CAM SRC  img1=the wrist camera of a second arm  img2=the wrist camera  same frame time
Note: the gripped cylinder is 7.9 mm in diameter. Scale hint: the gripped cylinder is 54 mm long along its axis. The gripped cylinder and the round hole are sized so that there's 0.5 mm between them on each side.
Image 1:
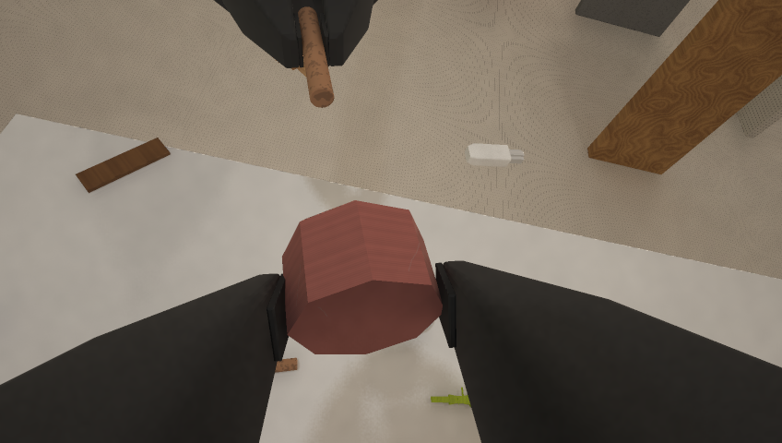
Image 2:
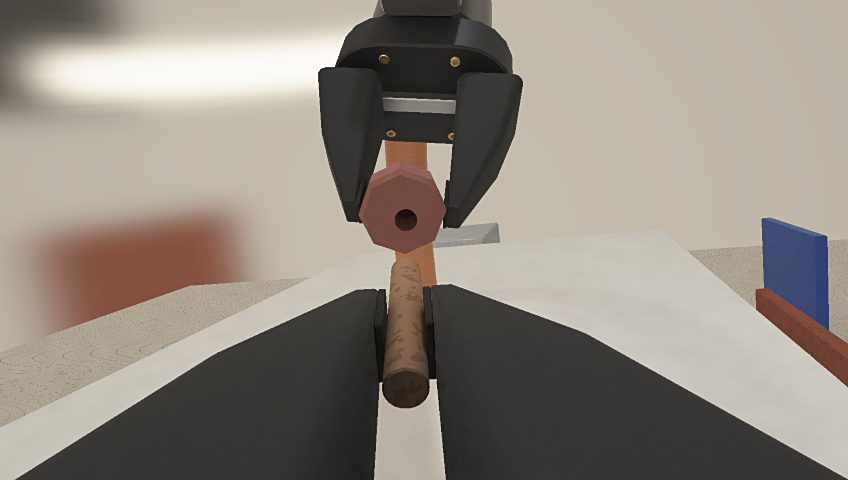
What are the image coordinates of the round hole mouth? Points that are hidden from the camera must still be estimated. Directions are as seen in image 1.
[348, 248]
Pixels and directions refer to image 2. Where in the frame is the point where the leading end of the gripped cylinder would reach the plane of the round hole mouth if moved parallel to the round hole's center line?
[405, 215]
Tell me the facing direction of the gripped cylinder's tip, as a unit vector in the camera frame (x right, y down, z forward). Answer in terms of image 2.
[-0.04, -0.30, 0.95]
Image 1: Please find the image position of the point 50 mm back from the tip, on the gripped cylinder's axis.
[308, 21]
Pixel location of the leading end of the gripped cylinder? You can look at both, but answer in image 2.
[405, 270]
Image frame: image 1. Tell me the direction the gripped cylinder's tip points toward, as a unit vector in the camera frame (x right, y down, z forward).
[0.20, 0.77, -0.60]
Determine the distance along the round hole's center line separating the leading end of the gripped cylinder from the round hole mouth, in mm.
59.1 mm
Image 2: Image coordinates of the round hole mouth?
[405, 220]
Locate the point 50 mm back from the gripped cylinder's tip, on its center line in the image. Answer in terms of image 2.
[405, 375]
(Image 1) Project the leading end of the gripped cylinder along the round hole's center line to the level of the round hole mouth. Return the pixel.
[348, 243]
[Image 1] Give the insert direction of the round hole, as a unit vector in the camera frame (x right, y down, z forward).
[0.20, 0.77, -0.60]
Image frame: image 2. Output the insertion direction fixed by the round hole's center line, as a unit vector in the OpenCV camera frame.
[-0.04, -0.30, 0.95]
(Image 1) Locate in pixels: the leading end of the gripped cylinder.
[322, 98]
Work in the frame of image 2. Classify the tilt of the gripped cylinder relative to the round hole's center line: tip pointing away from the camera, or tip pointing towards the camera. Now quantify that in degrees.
0 deg
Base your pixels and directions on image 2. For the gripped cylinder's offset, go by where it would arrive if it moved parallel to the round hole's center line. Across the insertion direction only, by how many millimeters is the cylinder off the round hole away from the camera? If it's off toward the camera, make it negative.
-2.0 mm
